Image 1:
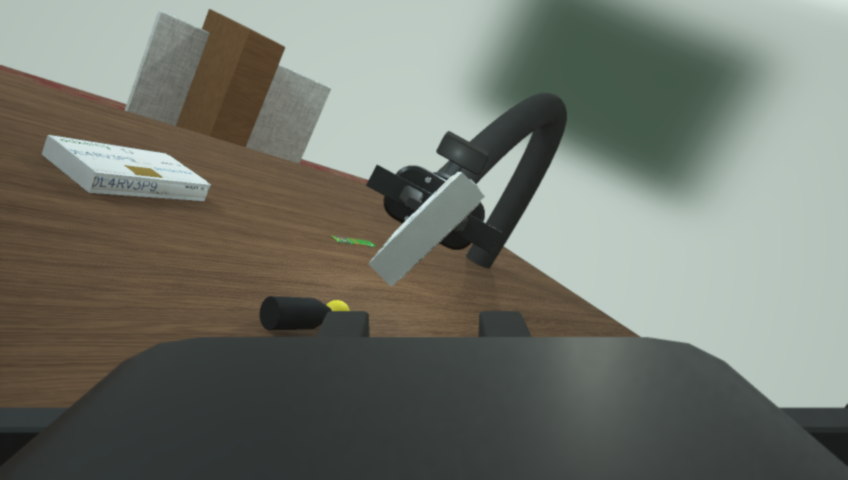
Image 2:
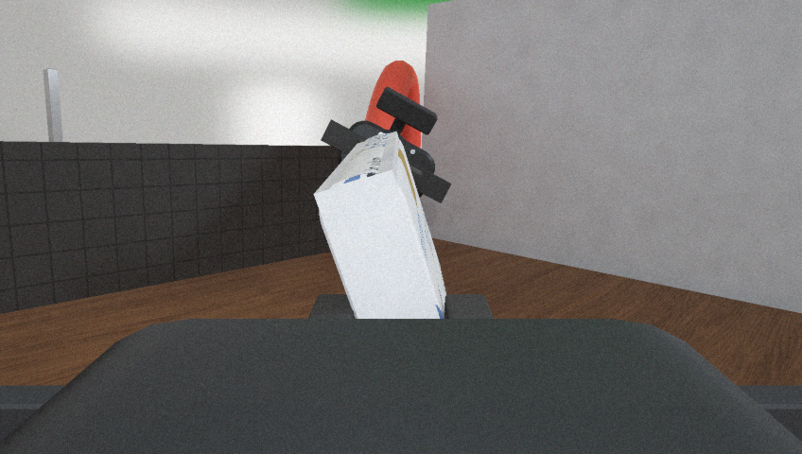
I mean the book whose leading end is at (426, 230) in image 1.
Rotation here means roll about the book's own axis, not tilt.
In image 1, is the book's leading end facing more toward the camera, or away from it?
Toward

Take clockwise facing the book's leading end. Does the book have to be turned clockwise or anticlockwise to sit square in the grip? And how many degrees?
Anticlockwise, 17°

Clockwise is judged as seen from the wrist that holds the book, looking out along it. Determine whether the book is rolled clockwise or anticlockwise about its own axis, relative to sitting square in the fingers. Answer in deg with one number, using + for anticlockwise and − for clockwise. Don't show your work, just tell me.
17
